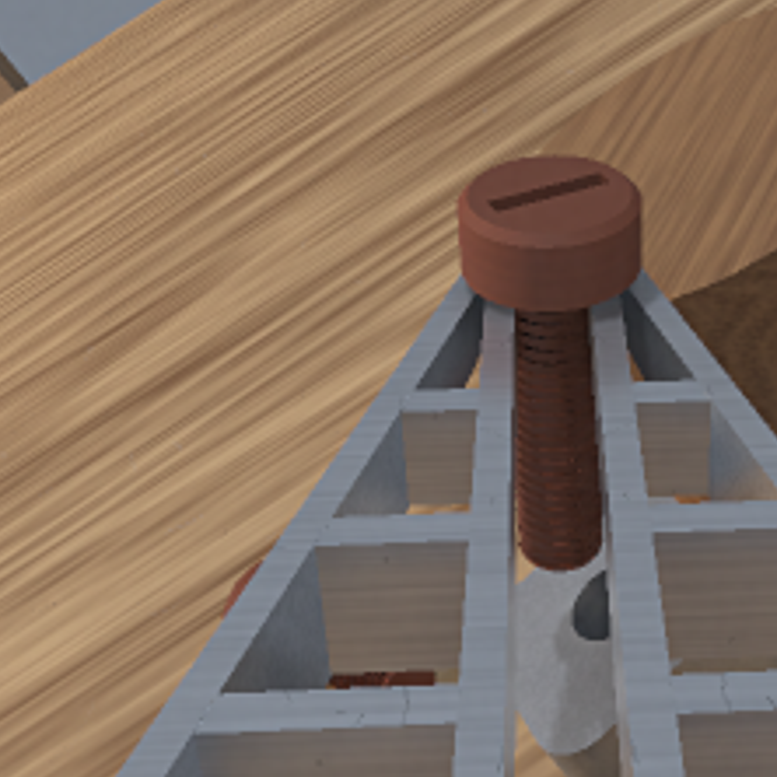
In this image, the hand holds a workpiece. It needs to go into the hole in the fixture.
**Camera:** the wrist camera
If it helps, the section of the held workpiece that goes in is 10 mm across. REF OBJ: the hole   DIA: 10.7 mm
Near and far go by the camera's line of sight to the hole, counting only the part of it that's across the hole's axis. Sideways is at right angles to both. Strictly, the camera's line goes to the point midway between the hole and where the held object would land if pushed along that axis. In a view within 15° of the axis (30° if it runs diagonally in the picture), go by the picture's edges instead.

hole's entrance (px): (610, 601)
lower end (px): (560, 543)
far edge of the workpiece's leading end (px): (545, 516)
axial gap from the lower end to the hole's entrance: 11.6 mm
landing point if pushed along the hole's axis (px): (610, 607)
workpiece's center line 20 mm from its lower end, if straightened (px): (469, 423)
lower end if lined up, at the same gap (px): (561, 537)

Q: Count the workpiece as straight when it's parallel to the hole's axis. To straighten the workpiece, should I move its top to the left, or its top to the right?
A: Top to the left

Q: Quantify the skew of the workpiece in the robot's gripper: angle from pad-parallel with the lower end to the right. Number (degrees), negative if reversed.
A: 0
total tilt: 29 degrees
